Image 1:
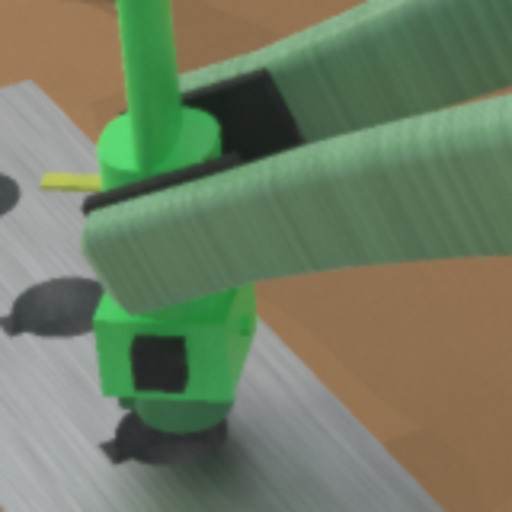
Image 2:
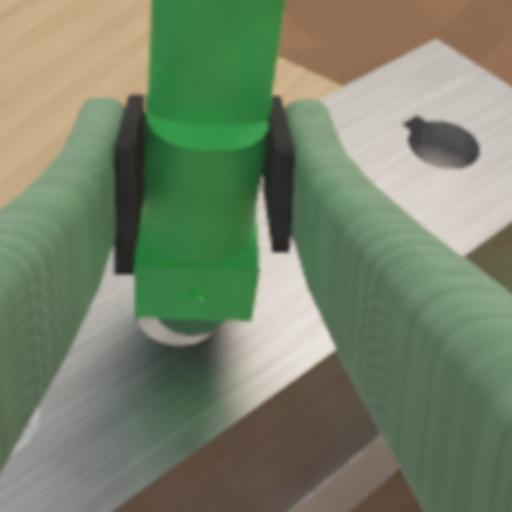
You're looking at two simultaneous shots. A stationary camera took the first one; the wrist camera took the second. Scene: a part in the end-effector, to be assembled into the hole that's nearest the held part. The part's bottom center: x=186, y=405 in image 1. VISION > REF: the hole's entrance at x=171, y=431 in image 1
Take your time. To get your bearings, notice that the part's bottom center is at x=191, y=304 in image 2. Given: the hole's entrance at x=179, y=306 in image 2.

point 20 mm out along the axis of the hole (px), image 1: x=159, y=299
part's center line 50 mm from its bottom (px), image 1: x=149, y=49
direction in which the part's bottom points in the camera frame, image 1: [0.04, 0.85, 0.52]
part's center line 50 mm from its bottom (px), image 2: x=215, y=34
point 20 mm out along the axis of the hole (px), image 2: x=181, y=220
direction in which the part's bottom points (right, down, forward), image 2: [-0.09, 0.74, 0.66]
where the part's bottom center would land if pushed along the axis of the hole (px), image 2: x=190, y=315
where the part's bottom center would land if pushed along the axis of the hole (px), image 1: x=187, y=423

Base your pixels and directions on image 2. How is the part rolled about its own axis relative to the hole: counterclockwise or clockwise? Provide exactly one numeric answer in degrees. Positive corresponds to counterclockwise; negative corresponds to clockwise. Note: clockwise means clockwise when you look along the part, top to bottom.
-38

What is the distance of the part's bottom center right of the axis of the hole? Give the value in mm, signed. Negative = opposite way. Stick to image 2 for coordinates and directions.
1.8

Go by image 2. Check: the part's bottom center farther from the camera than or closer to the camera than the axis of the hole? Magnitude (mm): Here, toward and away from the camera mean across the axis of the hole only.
closer, 1.6 mm

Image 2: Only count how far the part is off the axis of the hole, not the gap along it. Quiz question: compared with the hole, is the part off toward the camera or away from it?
Toward it

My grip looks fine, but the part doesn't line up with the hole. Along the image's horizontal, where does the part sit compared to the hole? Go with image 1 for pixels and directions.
To the right of it.

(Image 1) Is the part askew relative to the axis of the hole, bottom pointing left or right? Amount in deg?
right, 1°

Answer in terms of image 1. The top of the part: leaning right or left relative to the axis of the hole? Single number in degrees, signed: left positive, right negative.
1
